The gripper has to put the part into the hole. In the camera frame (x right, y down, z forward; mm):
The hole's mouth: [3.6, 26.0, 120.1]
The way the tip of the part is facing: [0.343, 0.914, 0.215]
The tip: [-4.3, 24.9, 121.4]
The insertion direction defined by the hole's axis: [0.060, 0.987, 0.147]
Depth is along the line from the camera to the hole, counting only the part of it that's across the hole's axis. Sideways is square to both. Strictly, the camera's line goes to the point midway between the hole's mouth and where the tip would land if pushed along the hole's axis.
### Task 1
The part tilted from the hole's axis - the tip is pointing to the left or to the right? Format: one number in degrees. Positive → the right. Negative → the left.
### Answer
17
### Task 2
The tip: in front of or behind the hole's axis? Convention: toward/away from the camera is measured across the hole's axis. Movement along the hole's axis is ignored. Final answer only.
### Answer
behind
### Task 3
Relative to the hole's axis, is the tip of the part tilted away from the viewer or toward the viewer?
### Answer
away
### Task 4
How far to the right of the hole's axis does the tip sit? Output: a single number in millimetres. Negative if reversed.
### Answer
-8
